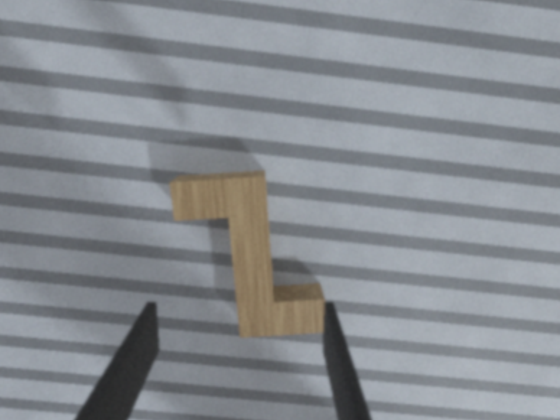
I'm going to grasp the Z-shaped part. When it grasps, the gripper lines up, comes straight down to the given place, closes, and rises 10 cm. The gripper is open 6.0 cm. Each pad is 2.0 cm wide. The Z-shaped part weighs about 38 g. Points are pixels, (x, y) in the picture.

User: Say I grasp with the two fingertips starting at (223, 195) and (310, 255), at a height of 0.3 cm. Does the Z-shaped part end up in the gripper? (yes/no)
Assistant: no
